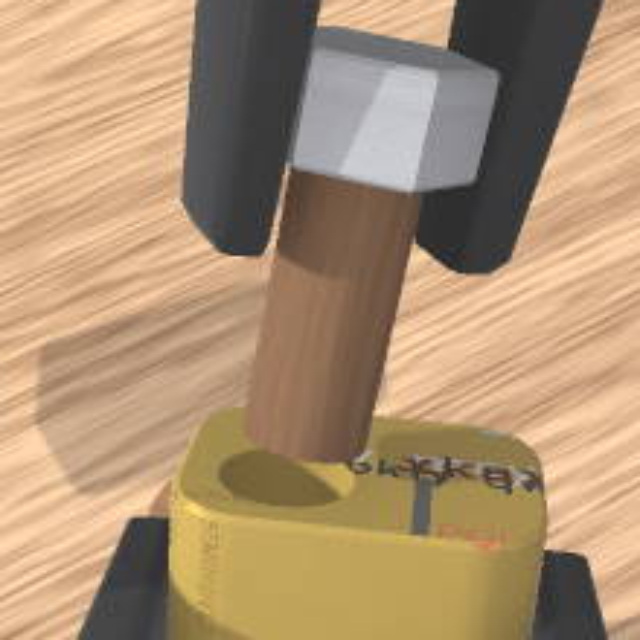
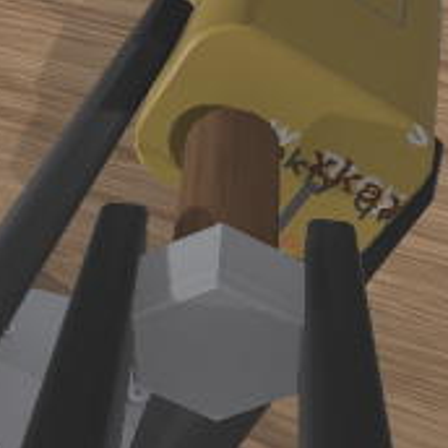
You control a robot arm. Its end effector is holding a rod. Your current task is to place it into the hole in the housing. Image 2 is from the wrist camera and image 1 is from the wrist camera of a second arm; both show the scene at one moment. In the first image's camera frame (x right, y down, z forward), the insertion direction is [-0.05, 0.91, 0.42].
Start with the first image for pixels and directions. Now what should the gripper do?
Swing the rod's rear end 7° left, pivoting on its tip. Shift the rod 1.5 mm left and 3.1 mm to the near side. Then push it straight in.
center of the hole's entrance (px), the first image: [286, 476]
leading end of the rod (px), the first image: [304, 435]
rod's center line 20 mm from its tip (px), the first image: [342, 248]
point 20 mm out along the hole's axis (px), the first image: [299, 287]
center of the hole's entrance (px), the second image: [217, 146]
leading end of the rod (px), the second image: [232, 148]
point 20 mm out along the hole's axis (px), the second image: [190, 234]
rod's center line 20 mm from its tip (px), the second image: [225, 244]
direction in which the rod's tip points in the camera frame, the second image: [0.08, -0.59, 0.80]
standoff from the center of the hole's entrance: 3.2 mm
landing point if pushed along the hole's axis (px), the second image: [236, 135]
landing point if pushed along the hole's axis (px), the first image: [302, 464]
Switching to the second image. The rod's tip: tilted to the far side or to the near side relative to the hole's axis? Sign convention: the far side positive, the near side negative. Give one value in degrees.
0
